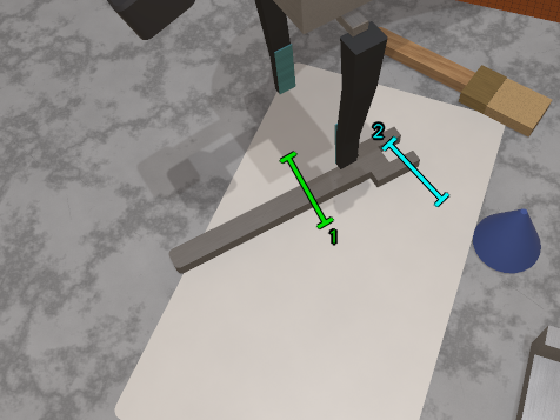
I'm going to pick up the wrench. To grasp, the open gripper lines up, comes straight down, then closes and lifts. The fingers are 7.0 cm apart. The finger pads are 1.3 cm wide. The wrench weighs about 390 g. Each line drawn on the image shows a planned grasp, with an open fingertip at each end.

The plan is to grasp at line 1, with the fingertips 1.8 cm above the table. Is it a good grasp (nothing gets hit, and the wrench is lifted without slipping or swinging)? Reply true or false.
false
